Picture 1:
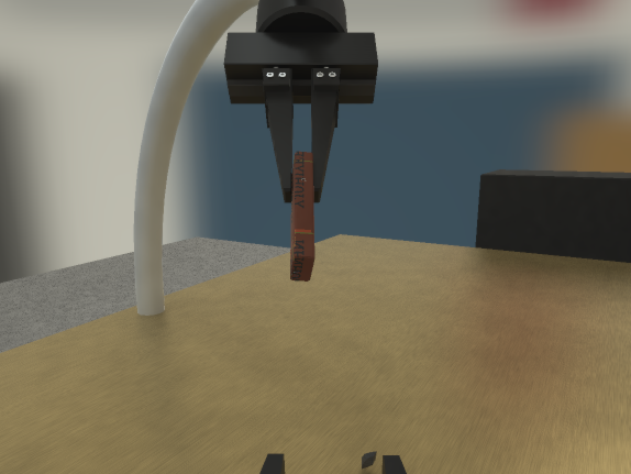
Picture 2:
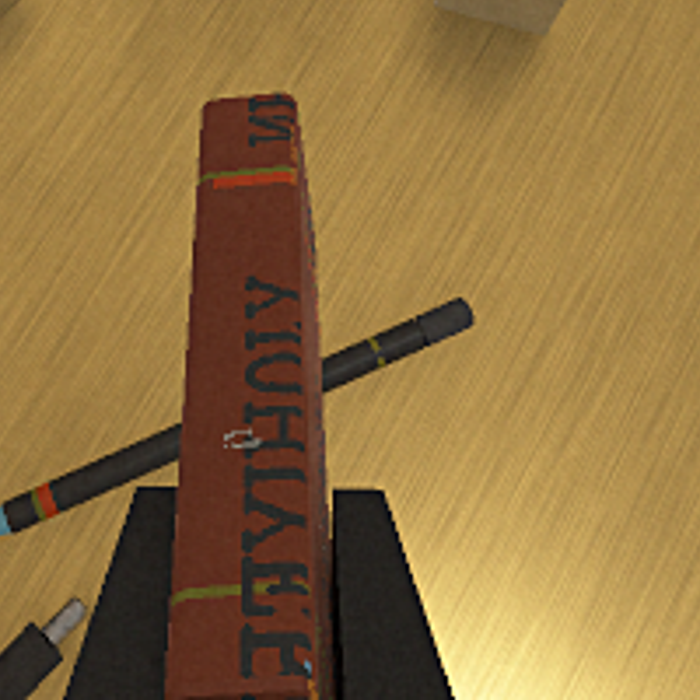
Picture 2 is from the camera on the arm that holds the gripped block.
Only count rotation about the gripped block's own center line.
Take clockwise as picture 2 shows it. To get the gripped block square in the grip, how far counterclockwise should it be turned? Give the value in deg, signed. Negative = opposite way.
-7
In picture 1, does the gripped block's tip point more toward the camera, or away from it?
Toward
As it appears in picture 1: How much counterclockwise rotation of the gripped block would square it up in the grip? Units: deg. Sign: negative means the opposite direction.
7
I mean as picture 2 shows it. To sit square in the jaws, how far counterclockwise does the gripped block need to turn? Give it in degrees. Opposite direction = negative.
-7
